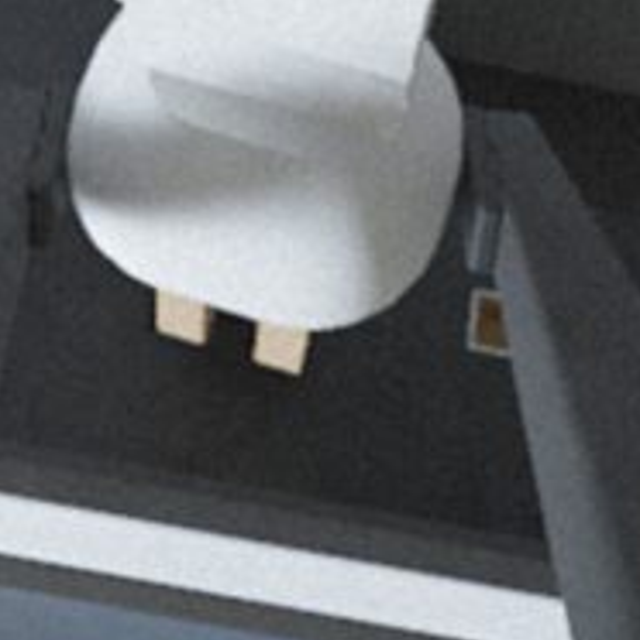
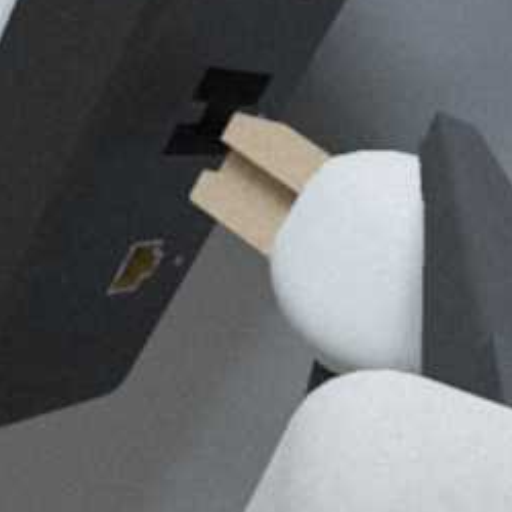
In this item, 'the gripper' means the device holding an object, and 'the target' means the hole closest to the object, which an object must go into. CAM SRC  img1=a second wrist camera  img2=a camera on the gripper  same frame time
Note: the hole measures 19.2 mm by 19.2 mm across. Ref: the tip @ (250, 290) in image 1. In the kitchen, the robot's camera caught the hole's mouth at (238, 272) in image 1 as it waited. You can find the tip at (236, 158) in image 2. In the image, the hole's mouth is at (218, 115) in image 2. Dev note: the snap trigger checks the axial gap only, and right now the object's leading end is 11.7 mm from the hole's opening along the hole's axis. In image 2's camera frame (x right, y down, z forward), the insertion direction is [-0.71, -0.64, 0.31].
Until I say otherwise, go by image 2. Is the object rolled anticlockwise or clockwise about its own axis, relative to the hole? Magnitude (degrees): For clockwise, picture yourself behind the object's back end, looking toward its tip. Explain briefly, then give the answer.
Across its tip, its midline runs from (214, 196) to (258, 119)
Matched to the hole, that would run from (218, 196) to (254, 118)
So it's rolled about 8° clockwise
=> Clockwise, 8°
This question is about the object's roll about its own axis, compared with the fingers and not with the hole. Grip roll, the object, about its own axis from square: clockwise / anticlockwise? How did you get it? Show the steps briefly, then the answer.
Across its tip, its midline runs from (214, 196) to (258, 119)
Square in the fingers, that would run from (221, 196) to (251, 119)
So it's rolled about 16° clockwise
=> Clockwise
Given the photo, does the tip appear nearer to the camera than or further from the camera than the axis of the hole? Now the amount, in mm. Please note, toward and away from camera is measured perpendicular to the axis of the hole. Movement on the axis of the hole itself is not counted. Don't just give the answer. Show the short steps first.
Image 2: tip at (236, 158), hole at (218, 115)
Image 1: tip at (250, 290), hole at (238, 272)
Let g be the gap along the axis, d the offset away from image 2's camera, and s the offset downward in image 2
s ≈ 3.6 mm
In image 2 it looks 7.2 mm out along the axis: 0.85 g + 0.53 d - 0.01 s = 7.2
In image 1 it looks -1.6 mm out along the axis: 0.34 g + 0.9 d - 0.26 s = -1.6
Solving: g = 11.7 mm, d = -5.2 mm
=> Nearer, 5.2 mm
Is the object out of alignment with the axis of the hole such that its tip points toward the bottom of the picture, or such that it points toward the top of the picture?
Down
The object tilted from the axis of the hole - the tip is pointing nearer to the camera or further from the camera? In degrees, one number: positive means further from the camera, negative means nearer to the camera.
-2
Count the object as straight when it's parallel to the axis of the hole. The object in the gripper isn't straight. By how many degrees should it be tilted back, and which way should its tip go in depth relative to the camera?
2°, tip away from the camera
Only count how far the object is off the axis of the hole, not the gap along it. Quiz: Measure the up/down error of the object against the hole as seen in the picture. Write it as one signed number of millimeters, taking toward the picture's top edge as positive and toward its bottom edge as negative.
-3.6 mm
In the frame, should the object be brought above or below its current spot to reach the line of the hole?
Above
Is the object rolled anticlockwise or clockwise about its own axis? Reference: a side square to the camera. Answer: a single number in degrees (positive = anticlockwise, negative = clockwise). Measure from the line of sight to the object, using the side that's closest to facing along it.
13
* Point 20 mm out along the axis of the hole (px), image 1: (257, 216)
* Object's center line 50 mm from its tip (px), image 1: (273, 68)
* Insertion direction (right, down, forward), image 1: [-0.12, 0.39, 0.91]
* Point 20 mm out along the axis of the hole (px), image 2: (291, 181)
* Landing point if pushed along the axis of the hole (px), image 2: (193, 119)
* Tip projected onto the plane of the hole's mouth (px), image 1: (239, 319)
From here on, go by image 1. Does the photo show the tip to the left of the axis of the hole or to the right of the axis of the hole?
Right
